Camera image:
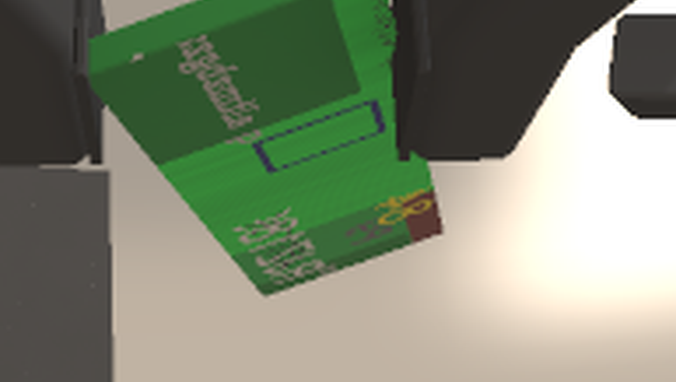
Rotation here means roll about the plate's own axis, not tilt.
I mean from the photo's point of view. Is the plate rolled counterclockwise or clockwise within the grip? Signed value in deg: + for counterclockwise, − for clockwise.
17
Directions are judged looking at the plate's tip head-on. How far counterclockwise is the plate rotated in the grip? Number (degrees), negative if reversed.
-17
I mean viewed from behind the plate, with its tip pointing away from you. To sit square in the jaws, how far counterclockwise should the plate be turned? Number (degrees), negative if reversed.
-17
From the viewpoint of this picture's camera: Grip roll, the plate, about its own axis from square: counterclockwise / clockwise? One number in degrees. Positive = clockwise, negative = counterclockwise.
-17
